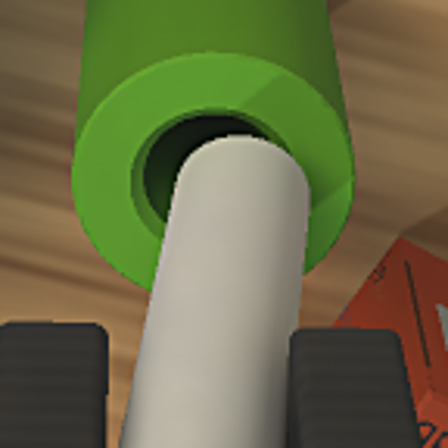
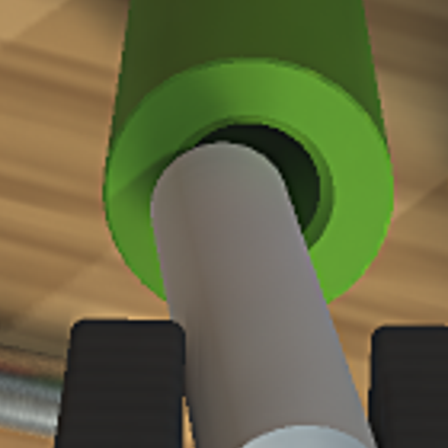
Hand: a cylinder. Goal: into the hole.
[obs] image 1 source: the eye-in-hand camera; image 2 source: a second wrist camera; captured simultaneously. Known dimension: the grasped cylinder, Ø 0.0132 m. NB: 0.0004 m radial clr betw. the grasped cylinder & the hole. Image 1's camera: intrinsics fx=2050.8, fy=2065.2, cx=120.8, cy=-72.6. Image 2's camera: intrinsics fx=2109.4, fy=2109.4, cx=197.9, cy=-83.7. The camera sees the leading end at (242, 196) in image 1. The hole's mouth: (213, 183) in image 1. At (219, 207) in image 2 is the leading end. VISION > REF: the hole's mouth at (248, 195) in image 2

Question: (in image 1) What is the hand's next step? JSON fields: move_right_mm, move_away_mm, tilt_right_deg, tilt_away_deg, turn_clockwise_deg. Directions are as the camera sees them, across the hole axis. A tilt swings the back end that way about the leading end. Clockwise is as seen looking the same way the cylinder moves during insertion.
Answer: {"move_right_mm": -2.8, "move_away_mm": -0.1, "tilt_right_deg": 7, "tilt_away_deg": 0, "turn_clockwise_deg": 0}

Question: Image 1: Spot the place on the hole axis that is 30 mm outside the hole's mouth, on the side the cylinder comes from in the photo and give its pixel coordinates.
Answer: (221, 355)

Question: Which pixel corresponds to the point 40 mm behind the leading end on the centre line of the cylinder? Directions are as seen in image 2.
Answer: (275, 415)

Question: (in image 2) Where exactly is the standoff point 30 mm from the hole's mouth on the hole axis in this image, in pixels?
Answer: (249, 343)

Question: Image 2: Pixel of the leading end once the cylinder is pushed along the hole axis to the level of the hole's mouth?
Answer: (219, 196)

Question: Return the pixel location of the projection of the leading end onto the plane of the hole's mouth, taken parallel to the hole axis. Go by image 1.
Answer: (241, 183)

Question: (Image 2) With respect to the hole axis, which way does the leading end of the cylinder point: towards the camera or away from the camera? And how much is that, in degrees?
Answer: away, 1 degree
